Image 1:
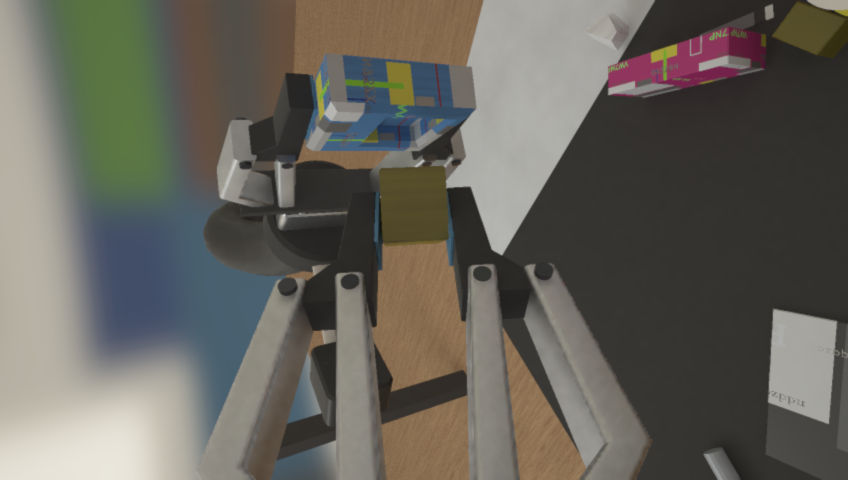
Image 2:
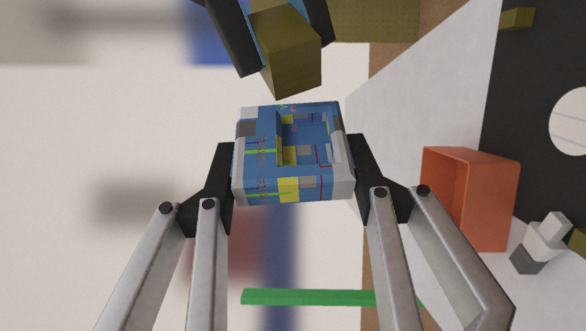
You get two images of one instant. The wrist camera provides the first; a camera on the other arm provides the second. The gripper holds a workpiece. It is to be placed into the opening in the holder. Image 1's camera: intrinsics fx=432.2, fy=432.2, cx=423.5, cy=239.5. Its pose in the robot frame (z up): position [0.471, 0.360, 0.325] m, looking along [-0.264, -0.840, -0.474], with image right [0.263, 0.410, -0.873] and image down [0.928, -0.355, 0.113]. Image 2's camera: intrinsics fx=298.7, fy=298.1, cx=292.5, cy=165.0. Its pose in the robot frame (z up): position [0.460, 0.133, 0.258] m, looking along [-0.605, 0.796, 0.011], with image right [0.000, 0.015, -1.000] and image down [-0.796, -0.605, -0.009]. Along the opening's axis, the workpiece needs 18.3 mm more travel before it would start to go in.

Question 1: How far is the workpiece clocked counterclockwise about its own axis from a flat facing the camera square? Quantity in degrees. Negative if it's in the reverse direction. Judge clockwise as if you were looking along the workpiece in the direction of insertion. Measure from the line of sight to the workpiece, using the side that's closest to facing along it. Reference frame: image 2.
17
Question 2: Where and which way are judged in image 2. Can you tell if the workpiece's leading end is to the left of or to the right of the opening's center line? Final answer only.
Left
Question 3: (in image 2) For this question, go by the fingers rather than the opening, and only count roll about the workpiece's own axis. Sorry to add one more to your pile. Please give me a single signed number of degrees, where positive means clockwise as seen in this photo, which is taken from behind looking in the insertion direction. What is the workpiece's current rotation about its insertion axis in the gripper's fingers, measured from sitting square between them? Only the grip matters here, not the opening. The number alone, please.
3
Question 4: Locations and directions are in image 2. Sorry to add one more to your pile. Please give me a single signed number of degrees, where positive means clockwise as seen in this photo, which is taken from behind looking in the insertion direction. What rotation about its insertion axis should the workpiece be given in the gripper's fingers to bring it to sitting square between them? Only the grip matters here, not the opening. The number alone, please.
-3
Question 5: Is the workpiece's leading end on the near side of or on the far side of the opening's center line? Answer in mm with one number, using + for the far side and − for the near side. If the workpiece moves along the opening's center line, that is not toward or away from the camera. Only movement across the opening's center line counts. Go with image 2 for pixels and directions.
15.8
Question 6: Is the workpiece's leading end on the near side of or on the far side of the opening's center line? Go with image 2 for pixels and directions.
Far side
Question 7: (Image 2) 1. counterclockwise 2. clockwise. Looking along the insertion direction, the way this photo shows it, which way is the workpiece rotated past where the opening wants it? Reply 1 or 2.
1
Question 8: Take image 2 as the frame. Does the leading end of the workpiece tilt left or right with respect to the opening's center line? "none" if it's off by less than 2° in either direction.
Right
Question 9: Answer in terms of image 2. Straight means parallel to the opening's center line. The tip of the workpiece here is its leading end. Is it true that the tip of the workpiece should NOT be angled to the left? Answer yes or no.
no
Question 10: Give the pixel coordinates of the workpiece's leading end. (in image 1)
(409, 175)
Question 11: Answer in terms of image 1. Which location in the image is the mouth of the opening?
(404, 134)
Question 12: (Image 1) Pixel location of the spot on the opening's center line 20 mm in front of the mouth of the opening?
(410, 189)
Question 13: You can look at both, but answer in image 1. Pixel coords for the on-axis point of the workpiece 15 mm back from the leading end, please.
(412, 223)
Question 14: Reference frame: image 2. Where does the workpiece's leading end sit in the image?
(286, 75)
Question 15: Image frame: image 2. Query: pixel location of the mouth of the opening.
(306, 133)
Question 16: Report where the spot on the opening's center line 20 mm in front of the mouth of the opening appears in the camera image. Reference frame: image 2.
(305, 96)
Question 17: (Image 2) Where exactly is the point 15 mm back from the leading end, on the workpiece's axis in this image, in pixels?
(282, 41)
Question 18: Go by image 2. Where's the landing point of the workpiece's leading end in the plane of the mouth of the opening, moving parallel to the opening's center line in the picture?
(288, 108)
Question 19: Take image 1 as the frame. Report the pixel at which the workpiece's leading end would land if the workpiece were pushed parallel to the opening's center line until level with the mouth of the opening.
(403, 118)
